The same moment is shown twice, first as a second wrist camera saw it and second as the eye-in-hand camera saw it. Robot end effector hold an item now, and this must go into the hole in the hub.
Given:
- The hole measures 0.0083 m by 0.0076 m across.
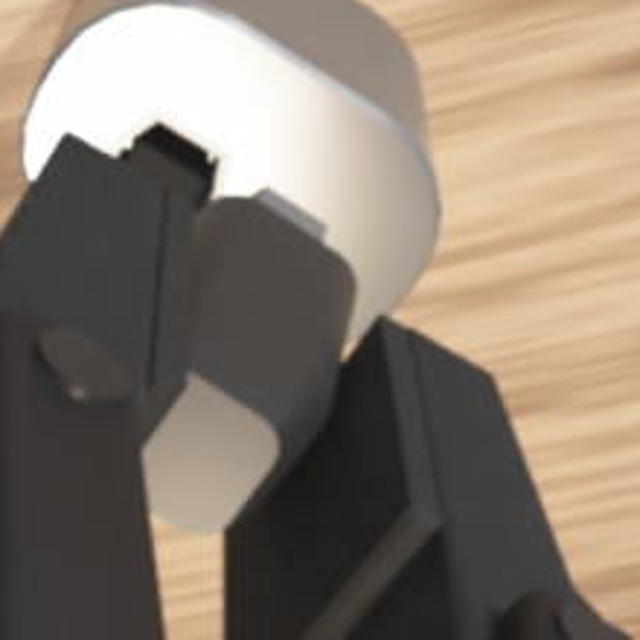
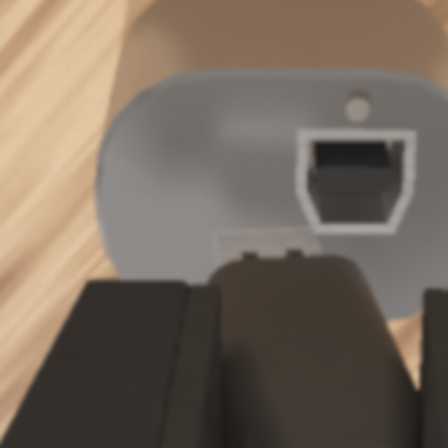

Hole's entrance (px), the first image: (164, 176)
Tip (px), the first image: (270, 241)
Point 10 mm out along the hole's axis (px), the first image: (155, 223)
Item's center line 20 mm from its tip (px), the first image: (232, 339)
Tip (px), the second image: (262, 269)
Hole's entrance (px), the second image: (355, 182)
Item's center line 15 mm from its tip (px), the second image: (290, 350)
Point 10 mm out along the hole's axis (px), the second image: (362, 227)
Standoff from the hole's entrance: 10.2 mm
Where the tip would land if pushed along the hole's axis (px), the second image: (261, 221)
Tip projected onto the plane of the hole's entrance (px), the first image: (273, 192)
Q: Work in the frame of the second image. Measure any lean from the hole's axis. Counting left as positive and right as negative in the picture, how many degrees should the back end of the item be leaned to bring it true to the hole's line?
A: 7°
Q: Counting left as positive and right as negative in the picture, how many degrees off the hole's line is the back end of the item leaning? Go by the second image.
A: -7°
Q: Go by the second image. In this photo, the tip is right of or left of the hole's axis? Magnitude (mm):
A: 8.4 mm left
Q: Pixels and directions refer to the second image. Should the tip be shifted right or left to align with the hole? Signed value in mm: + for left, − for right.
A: -8.4
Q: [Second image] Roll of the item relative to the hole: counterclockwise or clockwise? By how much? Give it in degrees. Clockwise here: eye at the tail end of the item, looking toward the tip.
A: 0°
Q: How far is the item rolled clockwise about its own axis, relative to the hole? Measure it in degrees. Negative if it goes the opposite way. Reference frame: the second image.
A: 0
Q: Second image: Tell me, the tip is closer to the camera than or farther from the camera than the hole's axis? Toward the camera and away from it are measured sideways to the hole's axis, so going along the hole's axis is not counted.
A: Farther
